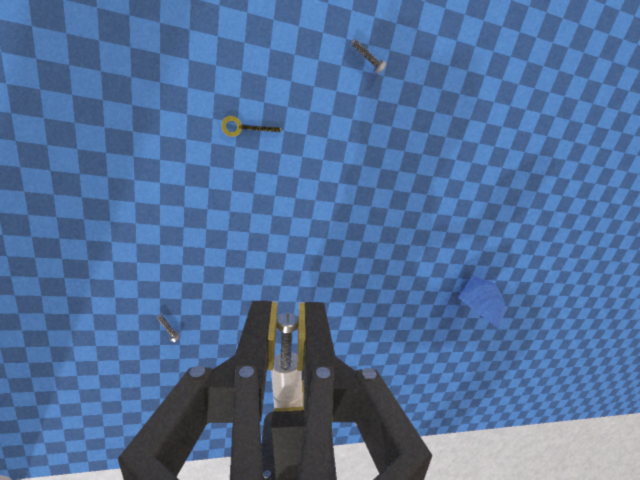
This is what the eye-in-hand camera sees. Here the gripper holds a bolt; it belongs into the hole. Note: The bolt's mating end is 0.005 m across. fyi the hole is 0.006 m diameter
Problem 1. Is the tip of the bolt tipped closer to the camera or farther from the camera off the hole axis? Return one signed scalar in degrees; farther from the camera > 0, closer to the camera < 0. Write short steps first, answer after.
Tip at x=285, y=366
20 mm back along its center line: x=286, y=332
If it were straight, that would be at x=283, y=330
The difference has a component of 2.1 px closer to the camera
At about 1.41 px/mm, that's 2.1 / 1.41 = 1.5 mm
Its tail end leans asin(1.5 / 20) = 4° that way, so its tip points farther from the camera
Final answer: +4
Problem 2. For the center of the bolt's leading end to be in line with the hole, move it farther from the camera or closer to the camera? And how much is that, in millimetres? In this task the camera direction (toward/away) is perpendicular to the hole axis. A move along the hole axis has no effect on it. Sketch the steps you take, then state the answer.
Tip at x=285, y=366, hole at x=285, y=361
Gap along the axis ≈ 1.7 mm
Pushed straight in, it lands at x=285, y=369
Its miss has a component of 8.2 px closer to the camera
Scale that way ≈ 1.51 px/mm
Offset = 8.2 / 1.51 = 5.4 mm
Final answer: 5.4 mm farther
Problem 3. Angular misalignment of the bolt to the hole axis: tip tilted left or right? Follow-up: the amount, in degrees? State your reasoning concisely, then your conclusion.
Tip at x=285, y=366
20 mm back along its center line: x=286, y=332
If it were straight, that would be at x=283, y=330
The difference has a component of 3.8 px right
At about 2.31 px/mm, that's 3.8 / 2.31 = 1.6 mm
Its tail end leans asin(1.6 / 20) = 5° that way, so its tip points left
Final answer: 5° left
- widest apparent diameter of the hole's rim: 13 px
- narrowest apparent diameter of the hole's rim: 9 px
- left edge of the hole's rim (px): x=279, y=362
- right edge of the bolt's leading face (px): x=290, y=366
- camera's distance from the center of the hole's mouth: 17.1 cm
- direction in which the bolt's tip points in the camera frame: [-0.08, 0.90, 0.43]
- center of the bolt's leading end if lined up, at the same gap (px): x=285, y=358
